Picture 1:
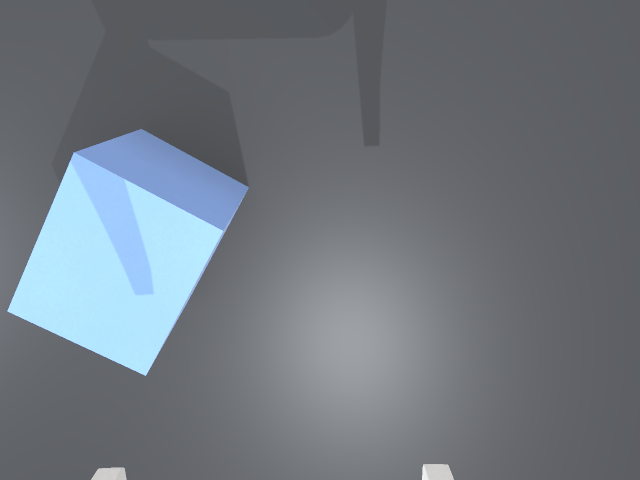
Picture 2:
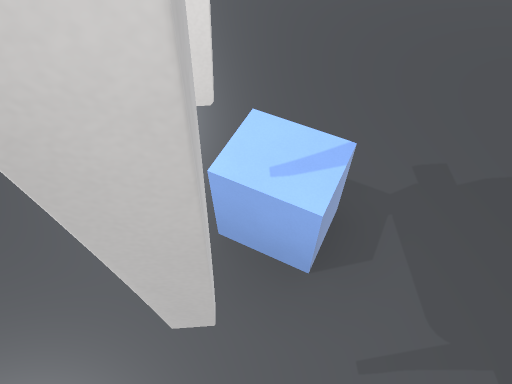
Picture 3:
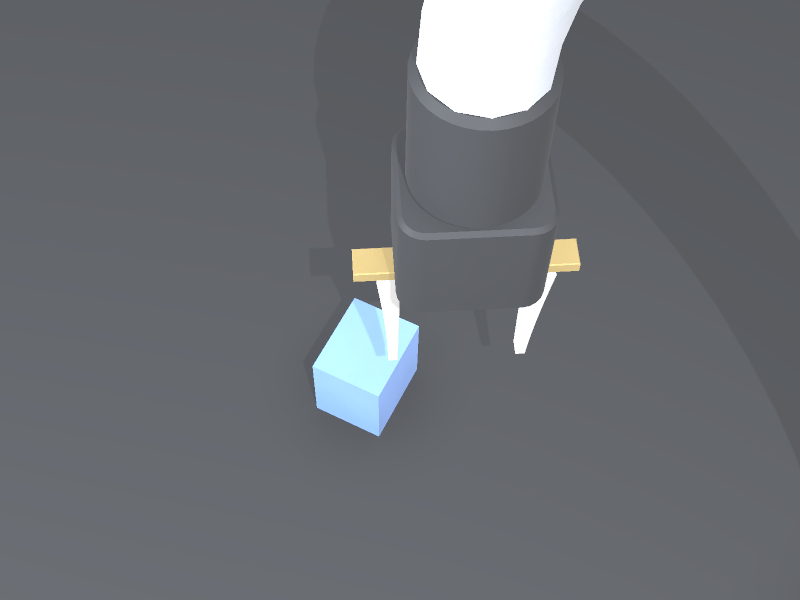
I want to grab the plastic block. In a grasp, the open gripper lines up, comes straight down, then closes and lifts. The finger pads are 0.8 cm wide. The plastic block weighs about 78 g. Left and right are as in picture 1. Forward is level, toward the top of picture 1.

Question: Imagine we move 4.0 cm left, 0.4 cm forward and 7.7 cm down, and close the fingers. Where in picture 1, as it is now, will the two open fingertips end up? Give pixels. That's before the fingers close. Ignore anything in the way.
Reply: [85, 297] and [258, 294]

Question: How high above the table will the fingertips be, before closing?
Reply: 1.2 cm

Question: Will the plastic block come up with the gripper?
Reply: No.
